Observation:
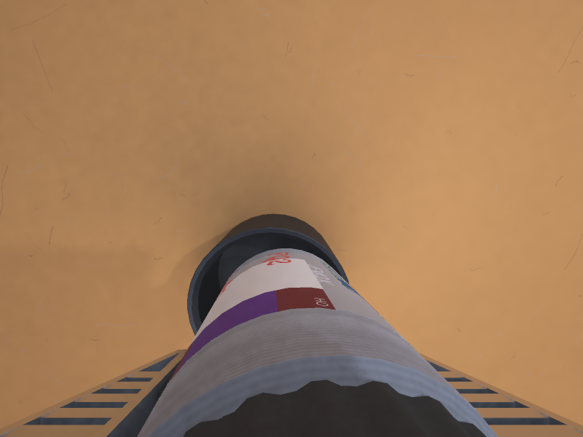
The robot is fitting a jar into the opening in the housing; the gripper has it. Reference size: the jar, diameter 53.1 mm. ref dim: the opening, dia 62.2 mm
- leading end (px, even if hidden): (284, 311)
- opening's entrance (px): (270, 308)
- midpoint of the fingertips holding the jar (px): (294, 373)
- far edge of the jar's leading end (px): (281, 369)
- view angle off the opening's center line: 31°
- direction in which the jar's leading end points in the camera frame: [-0.10, -0.05, 0.99]
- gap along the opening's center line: 3.6 mm
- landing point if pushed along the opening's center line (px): (284, 306)

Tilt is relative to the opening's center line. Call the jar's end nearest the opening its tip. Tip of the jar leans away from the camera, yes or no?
Yes

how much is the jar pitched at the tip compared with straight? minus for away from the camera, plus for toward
-7°

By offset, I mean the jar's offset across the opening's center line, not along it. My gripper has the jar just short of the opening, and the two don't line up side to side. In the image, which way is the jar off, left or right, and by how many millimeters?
Right, 5.7 mm

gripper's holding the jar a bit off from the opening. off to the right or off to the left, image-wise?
to the right
